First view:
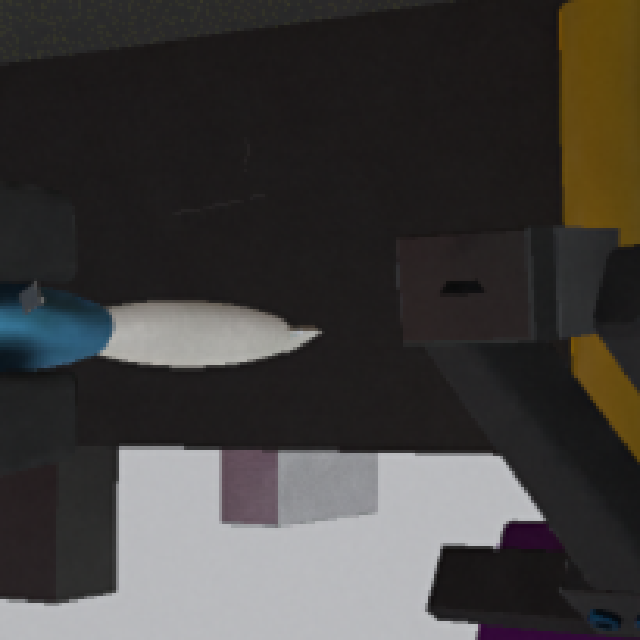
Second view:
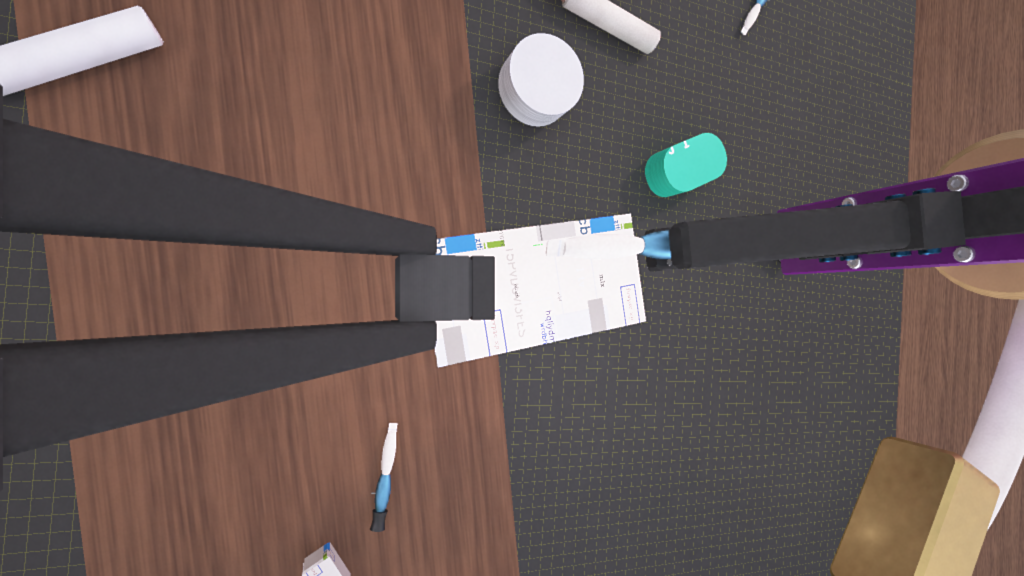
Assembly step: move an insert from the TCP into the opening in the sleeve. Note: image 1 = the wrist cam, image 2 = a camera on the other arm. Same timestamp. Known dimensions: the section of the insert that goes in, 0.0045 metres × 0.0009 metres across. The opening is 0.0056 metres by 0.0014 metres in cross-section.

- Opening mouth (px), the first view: (462, 287)
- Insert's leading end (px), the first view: (304, 337)
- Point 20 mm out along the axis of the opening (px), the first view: (355, 293)
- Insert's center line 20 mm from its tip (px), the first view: (163, 333)
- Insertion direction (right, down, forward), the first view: [0.53, -0.05, 0.84]
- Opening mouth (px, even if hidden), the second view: (490, 287)
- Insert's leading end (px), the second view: (546, 248)
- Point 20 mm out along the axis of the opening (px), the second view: (563, 287)
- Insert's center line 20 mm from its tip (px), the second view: (614, 246)
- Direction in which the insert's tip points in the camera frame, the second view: [-0.94, 0.05, -0.32]
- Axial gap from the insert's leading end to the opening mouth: 14 mm
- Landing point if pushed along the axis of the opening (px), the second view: (494, 246)
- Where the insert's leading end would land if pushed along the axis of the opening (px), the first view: (380, 330)
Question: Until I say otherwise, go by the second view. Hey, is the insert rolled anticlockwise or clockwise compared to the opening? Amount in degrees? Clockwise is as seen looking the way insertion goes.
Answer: 24 degrees anticlockwise
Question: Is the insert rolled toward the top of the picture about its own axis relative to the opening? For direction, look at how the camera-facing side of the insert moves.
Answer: No
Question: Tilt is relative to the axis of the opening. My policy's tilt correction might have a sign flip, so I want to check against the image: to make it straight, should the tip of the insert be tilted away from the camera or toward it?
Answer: The tip should be tilted away from the camera.
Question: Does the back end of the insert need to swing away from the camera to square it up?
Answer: No
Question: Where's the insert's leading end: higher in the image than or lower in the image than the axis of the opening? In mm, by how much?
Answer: 10 mm higher
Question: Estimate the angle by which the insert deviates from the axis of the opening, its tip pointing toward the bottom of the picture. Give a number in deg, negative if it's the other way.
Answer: 3
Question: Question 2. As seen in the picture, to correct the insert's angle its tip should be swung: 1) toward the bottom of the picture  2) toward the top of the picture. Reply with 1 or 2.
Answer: 2
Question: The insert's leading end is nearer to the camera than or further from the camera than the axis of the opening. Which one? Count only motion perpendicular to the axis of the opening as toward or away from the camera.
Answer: Nearer
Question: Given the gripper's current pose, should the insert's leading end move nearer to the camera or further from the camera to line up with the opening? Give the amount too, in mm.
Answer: 4 mm further
